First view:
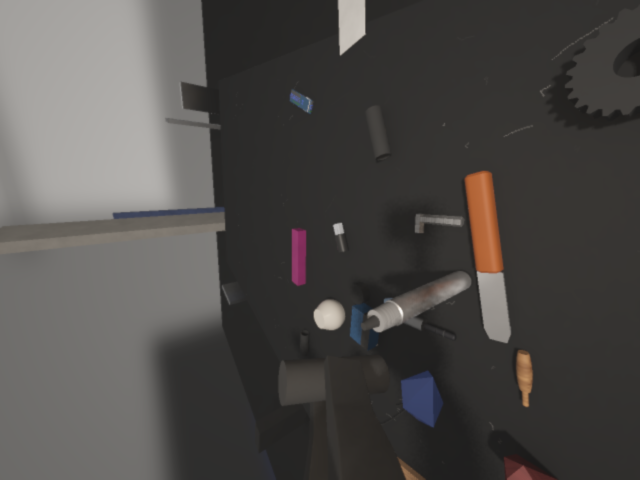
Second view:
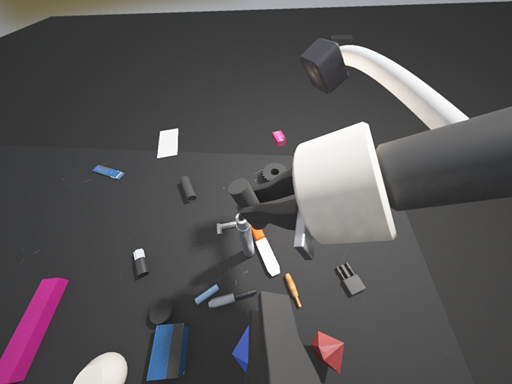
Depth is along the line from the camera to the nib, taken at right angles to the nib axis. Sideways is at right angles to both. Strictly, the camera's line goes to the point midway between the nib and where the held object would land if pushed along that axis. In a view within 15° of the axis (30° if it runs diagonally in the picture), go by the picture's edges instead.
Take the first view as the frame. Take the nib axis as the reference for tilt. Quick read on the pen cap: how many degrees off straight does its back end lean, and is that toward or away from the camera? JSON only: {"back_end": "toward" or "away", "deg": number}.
{"back_end": "away", "deg": 2}
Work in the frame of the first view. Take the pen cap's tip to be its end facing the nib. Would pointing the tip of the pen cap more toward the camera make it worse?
Yes
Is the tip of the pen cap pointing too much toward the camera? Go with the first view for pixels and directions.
Yes
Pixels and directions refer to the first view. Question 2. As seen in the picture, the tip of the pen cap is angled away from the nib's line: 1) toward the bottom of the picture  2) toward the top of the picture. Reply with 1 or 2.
1
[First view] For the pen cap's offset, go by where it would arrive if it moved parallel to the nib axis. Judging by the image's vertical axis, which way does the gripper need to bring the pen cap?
Up
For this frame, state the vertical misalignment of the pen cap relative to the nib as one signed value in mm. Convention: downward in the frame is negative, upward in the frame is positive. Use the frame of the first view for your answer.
-23.8 mm
